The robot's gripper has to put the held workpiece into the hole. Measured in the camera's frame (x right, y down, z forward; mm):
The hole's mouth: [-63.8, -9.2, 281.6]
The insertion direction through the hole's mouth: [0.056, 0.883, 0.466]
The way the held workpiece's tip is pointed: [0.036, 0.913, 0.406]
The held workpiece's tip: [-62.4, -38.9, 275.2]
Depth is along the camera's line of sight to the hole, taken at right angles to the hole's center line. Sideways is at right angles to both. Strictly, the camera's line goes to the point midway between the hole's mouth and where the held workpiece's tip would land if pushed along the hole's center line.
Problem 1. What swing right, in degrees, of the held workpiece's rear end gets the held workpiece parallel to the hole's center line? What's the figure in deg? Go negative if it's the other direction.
-2.1
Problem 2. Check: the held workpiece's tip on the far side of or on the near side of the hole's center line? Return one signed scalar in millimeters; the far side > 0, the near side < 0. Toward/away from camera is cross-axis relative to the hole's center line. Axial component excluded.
7.2
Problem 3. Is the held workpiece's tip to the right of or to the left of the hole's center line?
Right
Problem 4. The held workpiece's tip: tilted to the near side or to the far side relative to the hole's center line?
Near side
